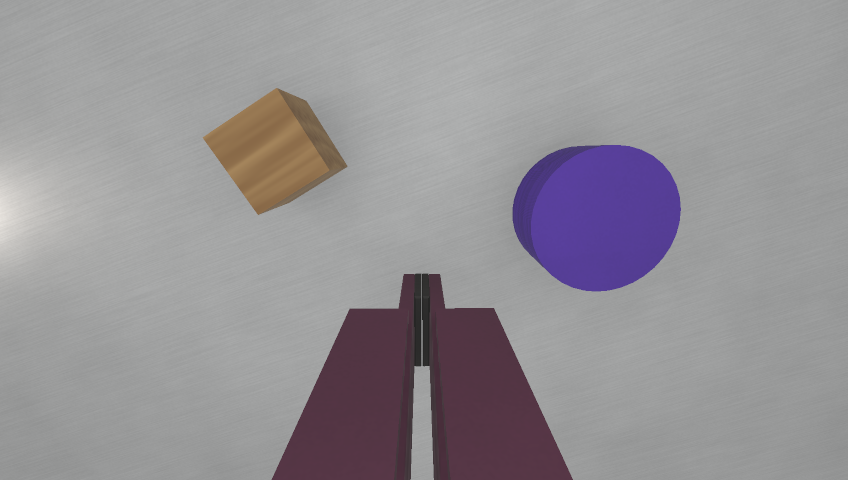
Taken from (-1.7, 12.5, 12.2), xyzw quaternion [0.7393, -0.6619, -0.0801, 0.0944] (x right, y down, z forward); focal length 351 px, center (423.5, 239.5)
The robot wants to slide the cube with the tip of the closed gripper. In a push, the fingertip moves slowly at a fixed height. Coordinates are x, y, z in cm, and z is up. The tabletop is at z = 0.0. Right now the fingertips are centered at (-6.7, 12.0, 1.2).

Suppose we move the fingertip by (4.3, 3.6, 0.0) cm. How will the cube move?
It slides, and turns counterclockwise by about 40° (seen from above).

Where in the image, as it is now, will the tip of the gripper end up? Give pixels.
(320, 162)

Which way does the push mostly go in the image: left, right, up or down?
up

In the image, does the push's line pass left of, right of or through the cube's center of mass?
Right of it

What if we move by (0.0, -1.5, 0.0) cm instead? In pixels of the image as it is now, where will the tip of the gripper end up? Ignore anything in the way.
(465, 308)

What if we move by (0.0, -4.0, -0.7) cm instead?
(532, 307)

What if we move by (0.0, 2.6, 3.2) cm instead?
(319, 347)

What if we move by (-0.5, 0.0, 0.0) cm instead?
(420, 316)
